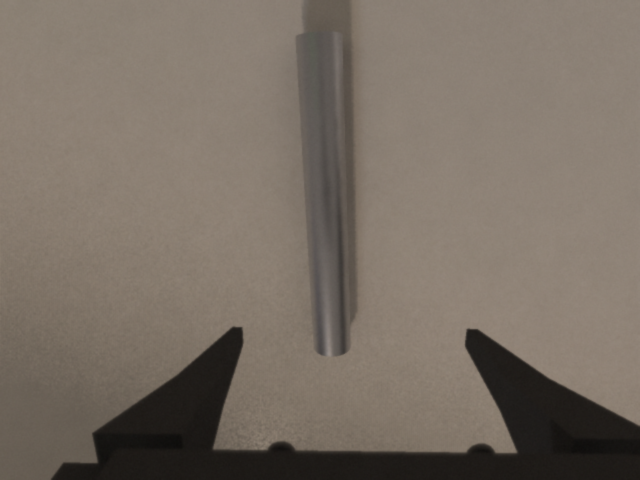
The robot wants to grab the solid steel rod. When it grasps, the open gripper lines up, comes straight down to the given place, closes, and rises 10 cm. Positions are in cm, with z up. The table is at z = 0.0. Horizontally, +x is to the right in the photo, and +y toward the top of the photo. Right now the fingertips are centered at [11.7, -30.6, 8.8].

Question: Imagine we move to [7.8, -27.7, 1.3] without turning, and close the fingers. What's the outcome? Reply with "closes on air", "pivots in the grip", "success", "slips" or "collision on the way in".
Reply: collision on the way in

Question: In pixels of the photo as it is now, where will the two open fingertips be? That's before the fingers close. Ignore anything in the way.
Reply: [188, 199] and [337, 200]

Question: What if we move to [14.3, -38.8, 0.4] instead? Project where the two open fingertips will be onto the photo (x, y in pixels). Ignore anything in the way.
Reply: [323, 384] and [447, 385]

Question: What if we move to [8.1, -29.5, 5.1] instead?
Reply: [169, 261] and [347, 263]

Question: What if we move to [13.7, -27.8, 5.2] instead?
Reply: [308, 223] and [494, 224]
